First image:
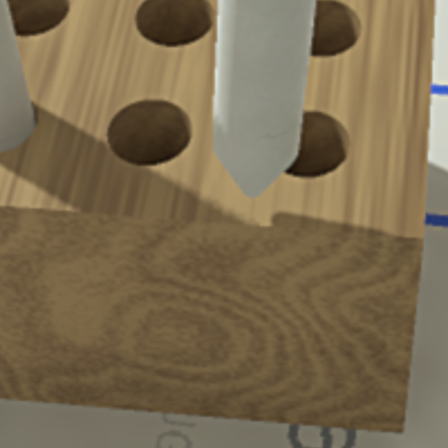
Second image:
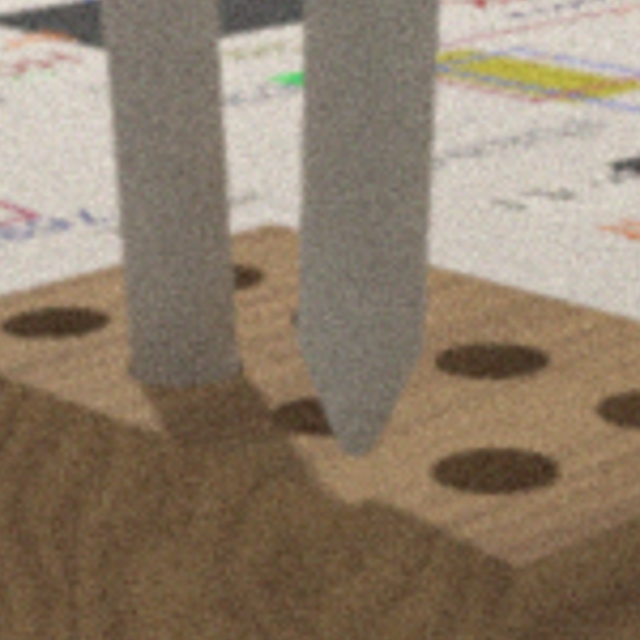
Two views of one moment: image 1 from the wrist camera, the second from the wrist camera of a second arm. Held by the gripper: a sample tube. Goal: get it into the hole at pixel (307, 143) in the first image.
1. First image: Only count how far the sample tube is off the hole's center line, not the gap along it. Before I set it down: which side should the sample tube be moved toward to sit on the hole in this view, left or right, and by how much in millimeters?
Right, 5.7 millimeters

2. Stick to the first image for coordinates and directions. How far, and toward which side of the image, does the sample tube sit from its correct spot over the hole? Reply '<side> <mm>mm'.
left 5.7mm

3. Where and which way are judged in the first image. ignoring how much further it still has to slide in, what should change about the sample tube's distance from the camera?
make it farther

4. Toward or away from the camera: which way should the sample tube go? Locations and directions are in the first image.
Away from the camera

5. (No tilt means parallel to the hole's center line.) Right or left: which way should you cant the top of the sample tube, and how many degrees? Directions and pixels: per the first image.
Left, 5 degrees
